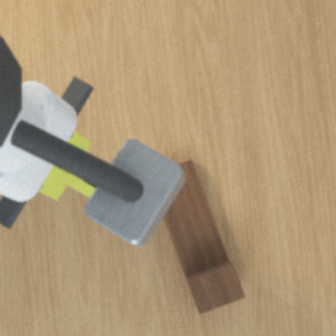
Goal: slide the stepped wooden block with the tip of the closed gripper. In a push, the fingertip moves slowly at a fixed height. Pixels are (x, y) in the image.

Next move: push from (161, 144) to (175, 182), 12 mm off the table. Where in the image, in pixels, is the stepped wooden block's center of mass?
(201, 253)

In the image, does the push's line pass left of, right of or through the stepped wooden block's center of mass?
Through it

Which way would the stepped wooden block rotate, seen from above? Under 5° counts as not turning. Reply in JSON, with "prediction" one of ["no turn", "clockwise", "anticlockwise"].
{"prediction": "no turn"}
